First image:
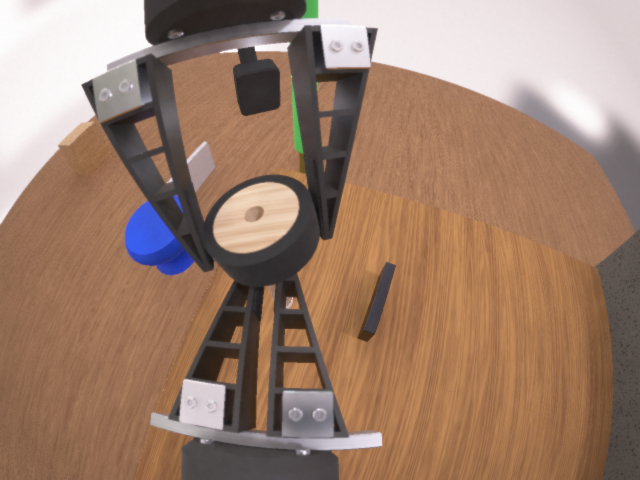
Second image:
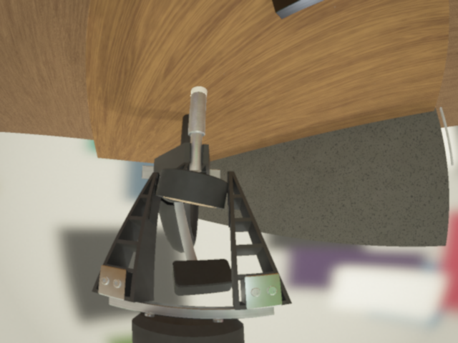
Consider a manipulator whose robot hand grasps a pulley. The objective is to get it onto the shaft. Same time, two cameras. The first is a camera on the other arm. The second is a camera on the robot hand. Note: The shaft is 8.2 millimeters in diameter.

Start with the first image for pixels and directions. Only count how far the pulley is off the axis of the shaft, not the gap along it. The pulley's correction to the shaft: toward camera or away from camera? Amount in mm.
Away from camera, 1.4 mm.
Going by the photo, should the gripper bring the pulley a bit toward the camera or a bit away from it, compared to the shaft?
A bit away from the camera, 1.4 mm.
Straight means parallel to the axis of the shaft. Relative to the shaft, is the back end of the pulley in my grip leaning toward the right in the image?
No
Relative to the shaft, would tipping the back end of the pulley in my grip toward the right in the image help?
Yes
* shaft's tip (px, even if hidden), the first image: [269, 242]
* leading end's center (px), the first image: [267, 239]
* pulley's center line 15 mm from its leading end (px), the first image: [256, 217]
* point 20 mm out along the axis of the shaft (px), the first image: [263, 213]
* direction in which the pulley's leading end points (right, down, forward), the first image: [0.15, 0.57, 0.81]
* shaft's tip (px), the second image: [195, 171]
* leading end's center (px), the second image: [194, 177]
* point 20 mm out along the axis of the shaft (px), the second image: [195, 200]
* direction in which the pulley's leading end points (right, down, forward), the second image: [0.16, -0.96, 0.22]
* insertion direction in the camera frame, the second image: [-0.02, -0.98, 0.17]
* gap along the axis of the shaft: 0.0045 m
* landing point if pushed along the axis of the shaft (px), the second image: [194, 171]
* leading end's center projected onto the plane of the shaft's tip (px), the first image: [269, 245]
